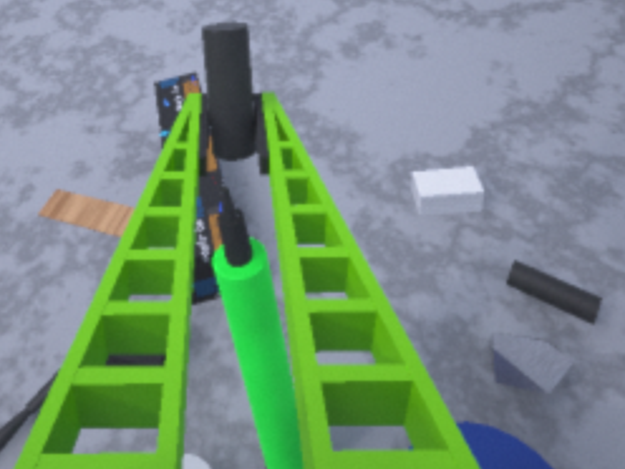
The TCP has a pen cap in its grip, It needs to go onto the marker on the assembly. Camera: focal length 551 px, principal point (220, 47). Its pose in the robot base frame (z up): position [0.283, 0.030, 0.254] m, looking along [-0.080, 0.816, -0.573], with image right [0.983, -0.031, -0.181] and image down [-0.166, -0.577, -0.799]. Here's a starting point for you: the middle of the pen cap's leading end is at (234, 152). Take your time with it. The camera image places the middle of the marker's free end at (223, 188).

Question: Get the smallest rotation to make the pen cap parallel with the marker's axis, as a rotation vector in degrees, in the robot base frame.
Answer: [14, -6, 1]

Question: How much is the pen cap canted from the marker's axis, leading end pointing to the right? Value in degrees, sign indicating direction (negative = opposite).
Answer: -7

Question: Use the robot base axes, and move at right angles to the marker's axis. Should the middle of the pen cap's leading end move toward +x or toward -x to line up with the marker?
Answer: -x

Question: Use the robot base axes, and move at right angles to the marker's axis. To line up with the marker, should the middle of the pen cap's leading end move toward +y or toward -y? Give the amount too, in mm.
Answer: 0.3 mm -y

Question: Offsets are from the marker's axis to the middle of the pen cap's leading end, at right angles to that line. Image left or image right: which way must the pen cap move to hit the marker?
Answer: Image left

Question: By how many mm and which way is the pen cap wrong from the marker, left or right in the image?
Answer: 4.8 mm right

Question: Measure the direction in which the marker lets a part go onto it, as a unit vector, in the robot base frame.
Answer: [0.00, -0.17, -0.99]

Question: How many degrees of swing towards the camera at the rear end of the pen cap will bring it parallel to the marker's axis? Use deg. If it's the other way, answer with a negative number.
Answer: 13

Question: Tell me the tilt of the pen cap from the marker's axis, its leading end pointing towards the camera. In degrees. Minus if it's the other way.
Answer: 13
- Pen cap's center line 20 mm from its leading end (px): (228, 75)
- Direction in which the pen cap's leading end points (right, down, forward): [0.08, 0.98, 0.21]
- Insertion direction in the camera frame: [0.18, 0.89, 0.42]
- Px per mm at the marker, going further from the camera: 2.5
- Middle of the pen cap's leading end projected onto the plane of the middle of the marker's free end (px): (241, 185)
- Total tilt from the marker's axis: 15°
